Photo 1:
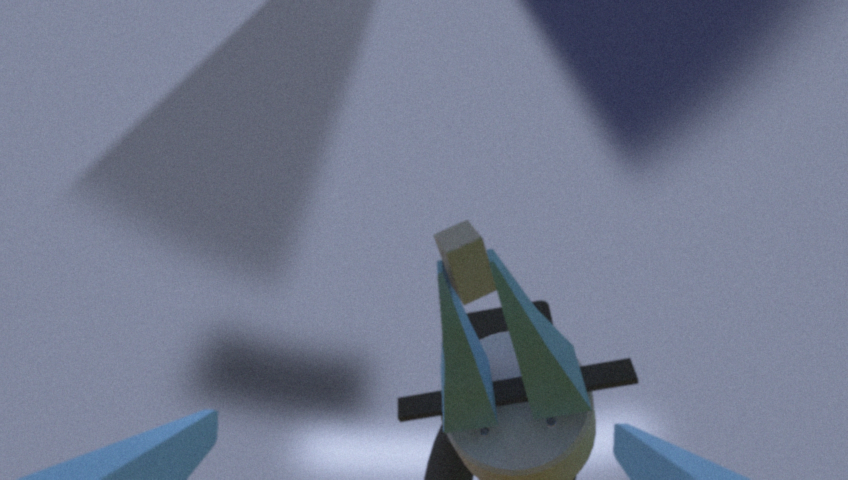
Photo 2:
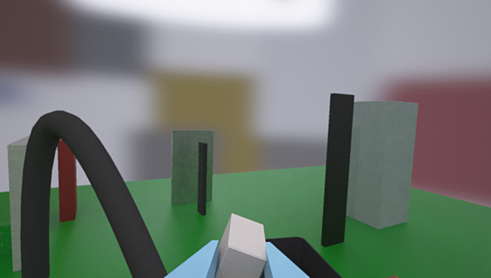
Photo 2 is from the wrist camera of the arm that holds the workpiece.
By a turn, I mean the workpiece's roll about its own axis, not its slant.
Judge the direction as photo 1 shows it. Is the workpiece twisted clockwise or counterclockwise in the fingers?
Counterclockwise
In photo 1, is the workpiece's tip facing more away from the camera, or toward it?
Toward
